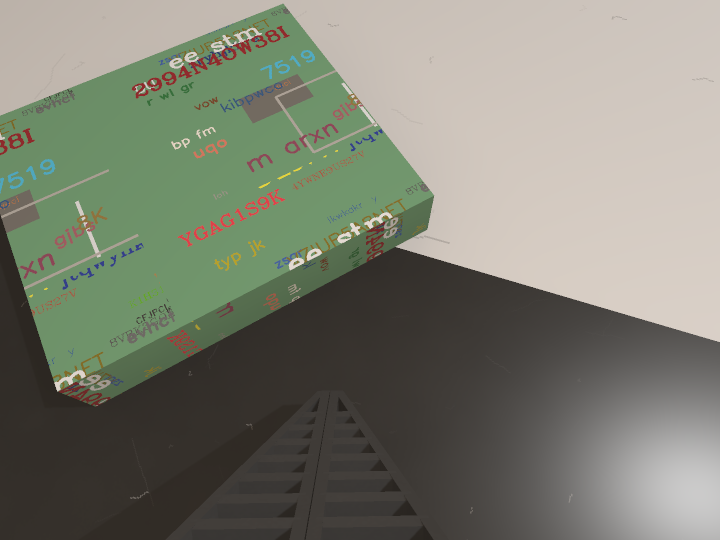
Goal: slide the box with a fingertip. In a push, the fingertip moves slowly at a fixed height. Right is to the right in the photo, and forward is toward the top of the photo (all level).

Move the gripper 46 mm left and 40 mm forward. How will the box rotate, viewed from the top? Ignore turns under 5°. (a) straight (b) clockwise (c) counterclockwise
b
